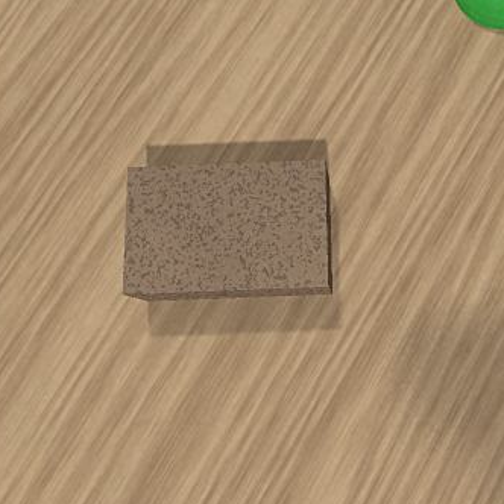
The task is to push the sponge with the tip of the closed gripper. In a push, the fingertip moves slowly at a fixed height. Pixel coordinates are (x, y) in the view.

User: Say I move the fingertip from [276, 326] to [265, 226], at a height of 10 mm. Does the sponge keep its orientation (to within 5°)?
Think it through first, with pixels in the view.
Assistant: In the view, it goes mostly up.
The center of mass is at [233, 232].
The push's line passes right of the center of mass.
Pushing up, right of the center of mass, turns it counterclockwise.
Answer: No
